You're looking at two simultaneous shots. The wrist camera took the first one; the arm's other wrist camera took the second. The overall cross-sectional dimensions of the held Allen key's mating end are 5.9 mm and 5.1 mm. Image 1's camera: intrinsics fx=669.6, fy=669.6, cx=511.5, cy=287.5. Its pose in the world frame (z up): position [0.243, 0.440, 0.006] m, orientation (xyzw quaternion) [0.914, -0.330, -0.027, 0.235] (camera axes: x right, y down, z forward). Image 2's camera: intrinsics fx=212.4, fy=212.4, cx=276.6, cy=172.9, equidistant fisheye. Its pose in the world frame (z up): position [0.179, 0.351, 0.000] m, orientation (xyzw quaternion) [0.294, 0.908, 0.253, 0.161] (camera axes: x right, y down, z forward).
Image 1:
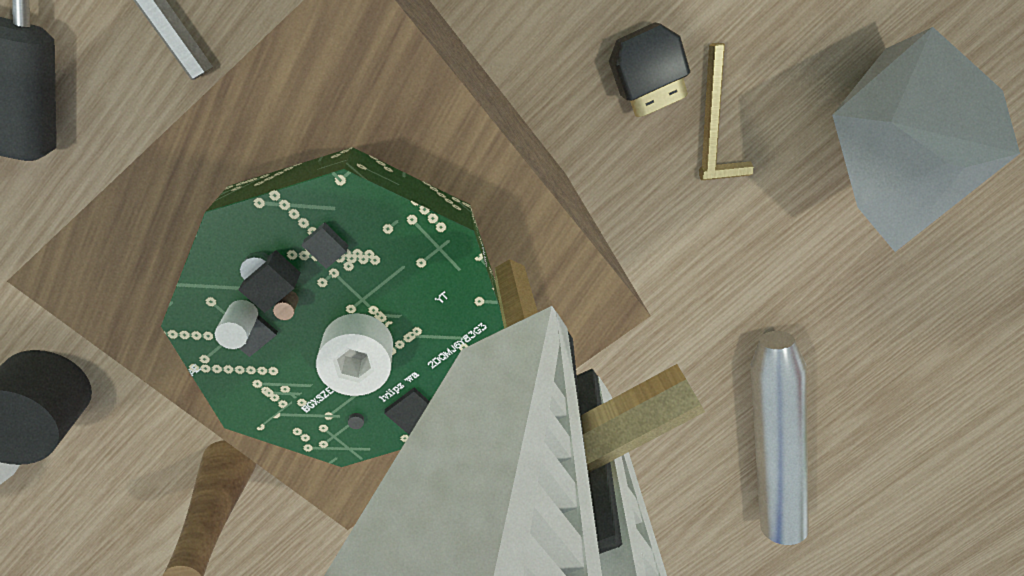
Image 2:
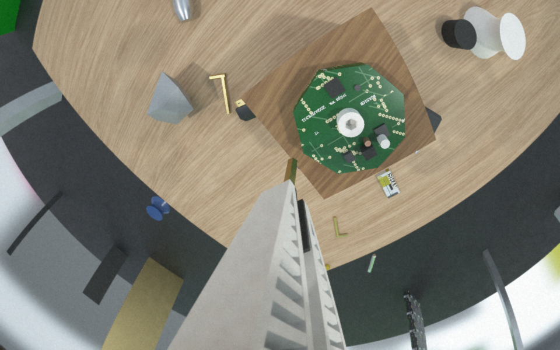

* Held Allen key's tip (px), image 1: x=509, y=273
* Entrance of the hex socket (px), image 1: x=353, y=365
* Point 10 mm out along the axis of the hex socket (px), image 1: x=348, y=395
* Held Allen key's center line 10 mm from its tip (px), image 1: x=516, y=299
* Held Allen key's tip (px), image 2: x=292, y=161
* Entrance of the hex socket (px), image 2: x=351, y=125
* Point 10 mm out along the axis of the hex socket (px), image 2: x=354, y=132
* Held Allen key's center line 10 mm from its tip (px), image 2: x=291, y=172
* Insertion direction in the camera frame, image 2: [0.14, -0.55, 0.82]
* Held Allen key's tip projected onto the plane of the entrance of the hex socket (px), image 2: x=293, y=156
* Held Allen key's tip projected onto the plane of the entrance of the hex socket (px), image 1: x=505, y=258
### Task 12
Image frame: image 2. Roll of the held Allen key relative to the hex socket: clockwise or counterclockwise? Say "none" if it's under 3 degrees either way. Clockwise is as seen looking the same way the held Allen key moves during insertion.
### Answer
Clockwise
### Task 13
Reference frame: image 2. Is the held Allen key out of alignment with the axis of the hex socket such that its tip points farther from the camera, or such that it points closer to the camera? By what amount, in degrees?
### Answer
0 degrees
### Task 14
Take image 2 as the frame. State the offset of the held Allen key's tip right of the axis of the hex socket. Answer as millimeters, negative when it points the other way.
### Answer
-33.2
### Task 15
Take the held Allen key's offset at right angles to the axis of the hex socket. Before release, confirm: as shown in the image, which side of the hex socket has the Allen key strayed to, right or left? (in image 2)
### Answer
Left
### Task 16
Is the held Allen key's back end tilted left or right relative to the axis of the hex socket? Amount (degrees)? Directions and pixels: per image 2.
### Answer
0 degrees
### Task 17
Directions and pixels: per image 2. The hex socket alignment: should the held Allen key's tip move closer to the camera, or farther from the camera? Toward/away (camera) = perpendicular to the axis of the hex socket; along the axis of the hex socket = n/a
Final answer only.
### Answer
Closer
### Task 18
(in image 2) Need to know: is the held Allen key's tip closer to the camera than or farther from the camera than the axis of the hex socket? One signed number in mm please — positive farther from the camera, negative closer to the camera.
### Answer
+15.7
